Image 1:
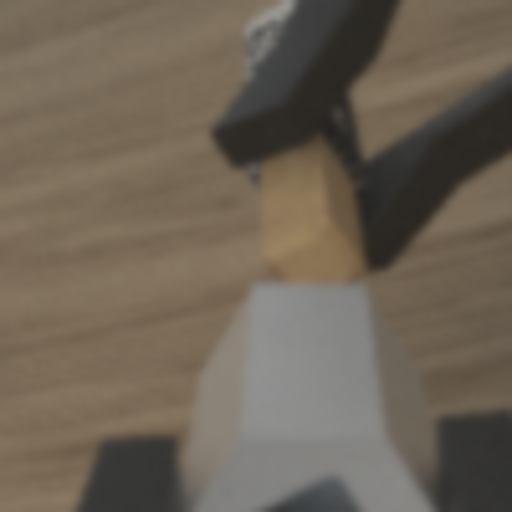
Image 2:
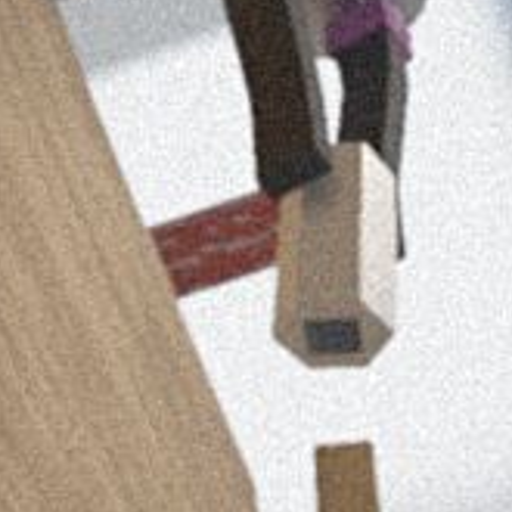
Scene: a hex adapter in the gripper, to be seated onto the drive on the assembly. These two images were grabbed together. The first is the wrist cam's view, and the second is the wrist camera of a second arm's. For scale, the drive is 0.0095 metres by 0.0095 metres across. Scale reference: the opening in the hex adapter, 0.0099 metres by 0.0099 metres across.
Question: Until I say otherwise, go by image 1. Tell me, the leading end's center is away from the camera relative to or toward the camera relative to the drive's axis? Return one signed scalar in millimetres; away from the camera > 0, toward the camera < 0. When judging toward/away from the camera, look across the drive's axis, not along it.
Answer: 1

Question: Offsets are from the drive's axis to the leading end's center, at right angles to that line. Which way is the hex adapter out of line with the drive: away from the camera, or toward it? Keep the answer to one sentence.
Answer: It is out of line away from the camera.

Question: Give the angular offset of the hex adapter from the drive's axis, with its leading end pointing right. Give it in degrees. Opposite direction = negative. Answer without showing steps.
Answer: 1

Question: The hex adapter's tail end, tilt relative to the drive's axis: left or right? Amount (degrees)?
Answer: 1° left

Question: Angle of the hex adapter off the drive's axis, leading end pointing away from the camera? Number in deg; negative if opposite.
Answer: 6

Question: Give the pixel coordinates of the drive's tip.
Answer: (314, 269)

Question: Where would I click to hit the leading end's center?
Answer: (309, 372)

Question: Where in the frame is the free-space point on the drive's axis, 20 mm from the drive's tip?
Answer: (320, 341)

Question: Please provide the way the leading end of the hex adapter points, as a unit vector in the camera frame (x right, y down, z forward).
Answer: [0.08, -0.05, 1.00]

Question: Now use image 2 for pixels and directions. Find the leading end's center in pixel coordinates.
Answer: (333, 337)

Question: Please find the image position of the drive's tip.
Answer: (343, 452)

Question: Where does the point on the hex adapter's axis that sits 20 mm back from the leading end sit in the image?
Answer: (336, 253)

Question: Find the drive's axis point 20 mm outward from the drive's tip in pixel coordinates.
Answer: (335, 354)

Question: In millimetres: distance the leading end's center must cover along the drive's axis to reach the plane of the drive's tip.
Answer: 25 mm

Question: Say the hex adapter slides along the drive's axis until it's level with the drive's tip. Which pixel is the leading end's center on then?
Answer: (342, 459)

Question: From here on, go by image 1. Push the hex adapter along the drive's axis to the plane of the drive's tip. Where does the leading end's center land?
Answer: (303, 278)
